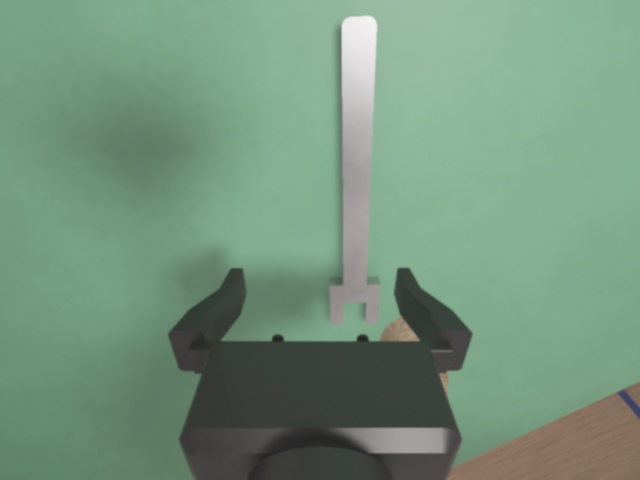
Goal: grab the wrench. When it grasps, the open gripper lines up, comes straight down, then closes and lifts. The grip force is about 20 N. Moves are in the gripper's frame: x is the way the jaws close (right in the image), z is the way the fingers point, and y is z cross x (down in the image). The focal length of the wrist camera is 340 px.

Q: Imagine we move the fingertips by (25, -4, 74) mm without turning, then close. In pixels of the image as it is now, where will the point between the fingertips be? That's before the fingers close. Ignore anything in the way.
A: (353, 216)

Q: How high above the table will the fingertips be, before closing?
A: 5 mm

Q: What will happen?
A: It's held firmly, and lifts cleanly.

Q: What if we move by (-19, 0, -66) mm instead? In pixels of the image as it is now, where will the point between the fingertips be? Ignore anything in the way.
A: (270, 386)

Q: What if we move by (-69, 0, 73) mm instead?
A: (227, 221)

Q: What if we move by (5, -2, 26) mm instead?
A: (328, 253)

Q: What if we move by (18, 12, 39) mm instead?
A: (347, 259)

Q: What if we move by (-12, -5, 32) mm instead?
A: (301, 244)

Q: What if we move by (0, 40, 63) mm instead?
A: (320, 272)

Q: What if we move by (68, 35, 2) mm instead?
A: (429, 324)

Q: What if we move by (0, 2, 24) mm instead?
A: (319, 260)
